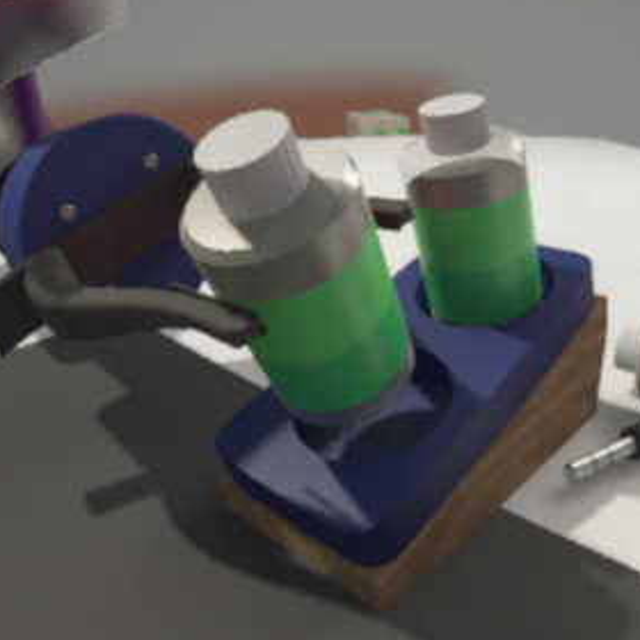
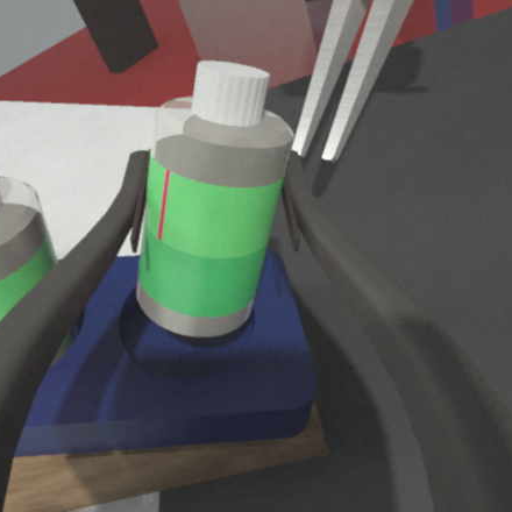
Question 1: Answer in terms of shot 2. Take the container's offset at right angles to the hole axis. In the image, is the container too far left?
No
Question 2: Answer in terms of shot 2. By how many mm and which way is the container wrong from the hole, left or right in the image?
3 mm right
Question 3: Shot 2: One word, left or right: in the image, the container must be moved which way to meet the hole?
left
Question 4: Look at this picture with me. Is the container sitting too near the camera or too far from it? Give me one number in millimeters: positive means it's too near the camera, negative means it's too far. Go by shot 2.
+3 mm
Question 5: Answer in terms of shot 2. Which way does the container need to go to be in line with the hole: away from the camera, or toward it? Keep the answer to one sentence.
It needs to go away from the camera.
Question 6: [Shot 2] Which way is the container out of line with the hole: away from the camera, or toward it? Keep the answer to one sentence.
It is out of line toward the camera.
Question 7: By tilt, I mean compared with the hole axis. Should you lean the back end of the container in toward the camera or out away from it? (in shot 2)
toward
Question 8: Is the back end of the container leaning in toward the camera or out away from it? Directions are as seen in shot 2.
away
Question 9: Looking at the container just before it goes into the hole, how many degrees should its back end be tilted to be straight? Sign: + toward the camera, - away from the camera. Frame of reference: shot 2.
+9°
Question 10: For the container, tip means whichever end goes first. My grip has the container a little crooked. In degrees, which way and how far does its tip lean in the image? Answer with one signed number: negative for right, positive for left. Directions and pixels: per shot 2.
11°
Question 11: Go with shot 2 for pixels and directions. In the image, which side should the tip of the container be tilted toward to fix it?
Right
